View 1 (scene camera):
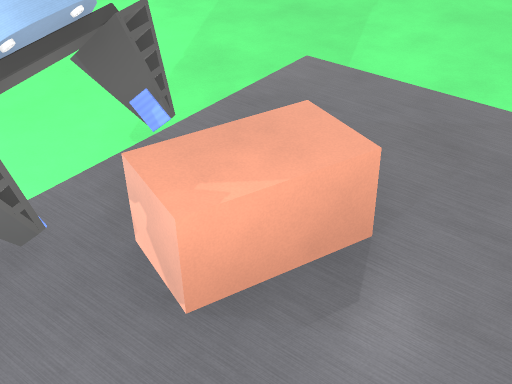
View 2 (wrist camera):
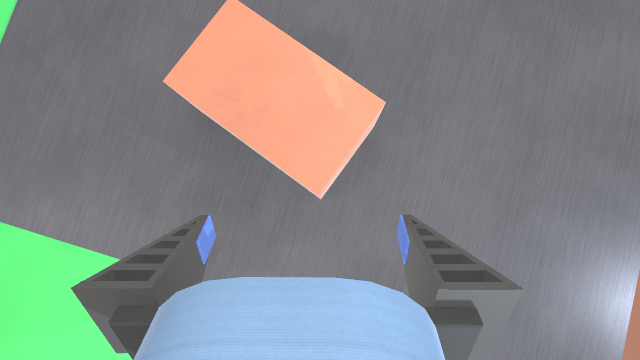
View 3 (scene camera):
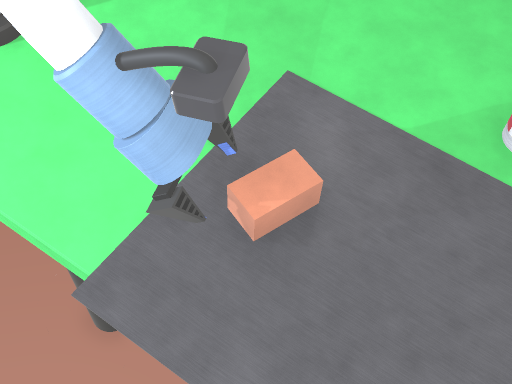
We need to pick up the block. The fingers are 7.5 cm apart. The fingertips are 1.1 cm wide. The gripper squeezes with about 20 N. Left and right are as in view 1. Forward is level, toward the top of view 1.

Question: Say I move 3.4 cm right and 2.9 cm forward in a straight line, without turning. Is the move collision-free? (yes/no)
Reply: no
